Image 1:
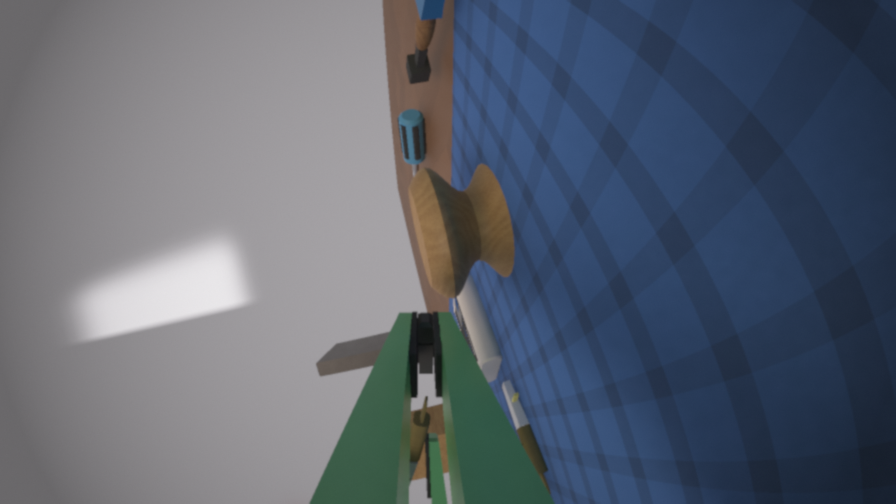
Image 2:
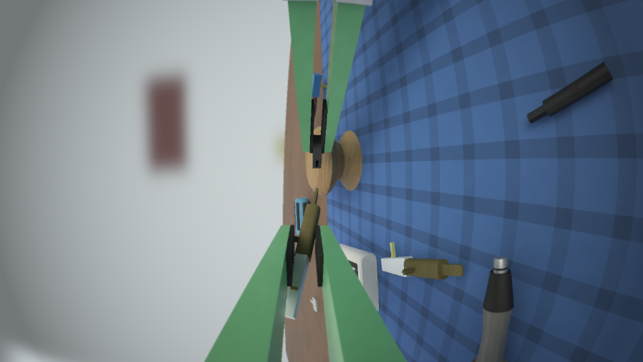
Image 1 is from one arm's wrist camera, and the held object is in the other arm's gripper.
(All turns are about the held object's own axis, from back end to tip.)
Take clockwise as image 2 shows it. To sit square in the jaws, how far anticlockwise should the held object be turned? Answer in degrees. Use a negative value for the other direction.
-4
